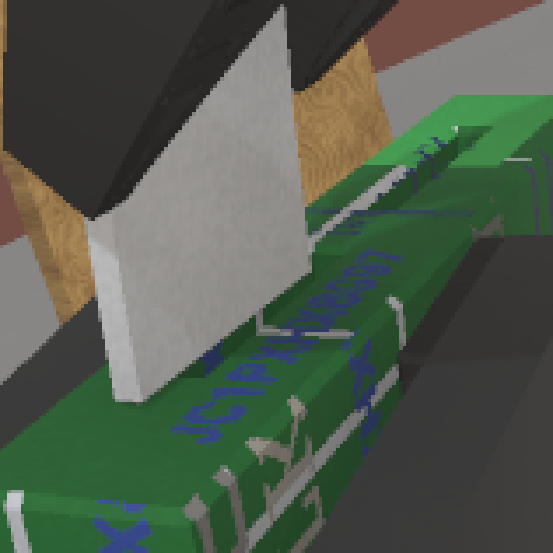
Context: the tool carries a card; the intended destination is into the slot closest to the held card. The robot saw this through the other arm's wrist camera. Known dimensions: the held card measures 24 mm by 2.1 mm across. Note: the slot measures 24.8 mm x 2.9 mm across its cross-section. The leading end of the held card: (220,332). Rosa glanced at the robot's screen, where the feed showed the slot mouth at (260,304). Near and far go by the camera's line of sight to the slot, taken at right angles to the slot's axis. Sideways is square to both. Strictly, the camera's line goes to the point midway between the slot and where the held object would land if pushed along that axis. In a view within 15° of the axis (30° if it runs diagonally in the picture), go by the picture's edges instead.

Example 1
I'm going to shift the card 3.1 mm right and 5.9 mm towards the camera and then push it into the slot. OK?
Not yet. That move goes the wrong way. Roll the card 3° counterclockwise, as seen from its tail end. Shift the card 3.1 mm right and 5.9 mm away from the camera. Then push it straight in.

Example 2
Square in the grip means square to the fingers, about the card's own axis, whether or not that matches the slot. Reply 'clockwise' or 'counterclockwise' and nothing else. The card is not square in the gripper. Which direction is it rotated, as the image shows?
clockwise

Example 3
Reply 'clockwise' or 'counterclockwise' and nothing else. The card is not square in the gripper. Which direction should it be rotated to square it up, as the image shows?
counterclockwise

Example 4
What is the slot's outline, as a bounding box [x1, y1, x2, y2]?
[162, 246, 345, 374]

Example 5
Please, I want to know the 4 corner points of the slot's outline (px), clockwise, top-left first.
(162,371), (311,246), (345,247), (200,374)

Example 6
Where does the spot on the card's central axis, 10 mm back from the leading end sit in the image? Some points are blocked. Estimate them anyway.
(200,190)

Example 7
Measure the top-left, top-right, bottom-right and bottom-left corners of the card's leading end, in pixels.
(115,402), (287,270), (311,272), (142,405)

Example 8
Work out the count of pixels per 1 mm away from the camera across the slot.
4.7

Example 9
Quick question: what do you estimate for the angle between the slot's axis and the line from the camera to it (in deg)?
70°

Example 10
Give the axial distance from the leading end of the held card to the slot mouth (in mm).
0.5 mm

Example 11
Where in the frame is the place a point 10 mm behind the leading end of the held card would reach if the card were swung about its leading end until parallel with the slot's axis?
(200,190)

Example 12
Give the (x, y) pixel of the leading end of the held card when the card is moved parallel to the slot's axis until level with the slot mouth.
(221,339)
